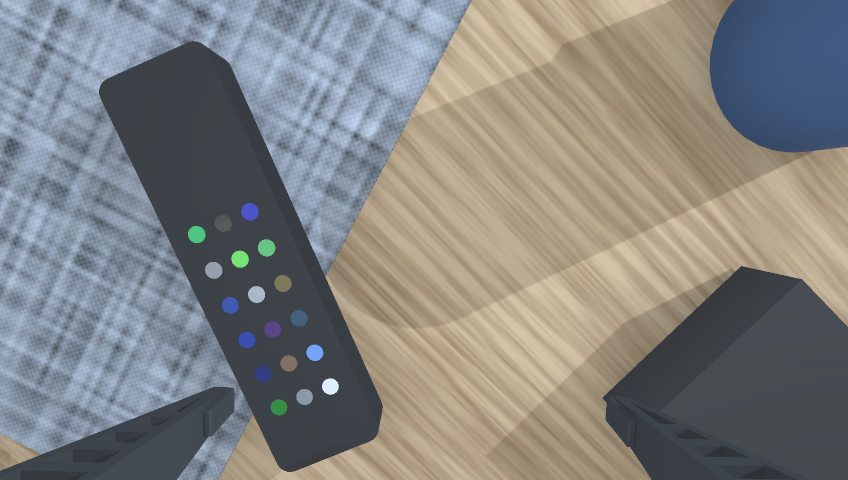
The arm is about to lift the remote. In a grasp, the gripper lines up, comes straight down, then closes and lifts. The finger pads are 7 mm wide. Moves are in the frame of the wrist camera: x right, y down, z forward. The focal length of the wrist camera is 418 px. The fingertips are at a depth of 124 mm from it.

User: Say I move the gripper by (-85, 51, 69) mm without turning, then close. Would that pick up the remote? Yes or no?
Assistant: No

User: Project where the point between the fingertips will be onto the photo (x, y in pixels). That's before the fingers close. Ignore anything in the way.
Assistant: (237, 456)

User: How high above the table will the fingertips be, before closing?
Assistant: 7 mm

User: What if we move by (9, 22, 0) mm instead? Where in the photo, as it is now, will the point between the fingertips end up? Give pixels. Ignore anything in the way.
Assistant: (450, 477)

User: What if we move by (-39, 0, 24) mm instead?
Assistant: (309, 376)

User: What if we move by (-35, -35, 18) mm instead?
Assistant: (316, 279)
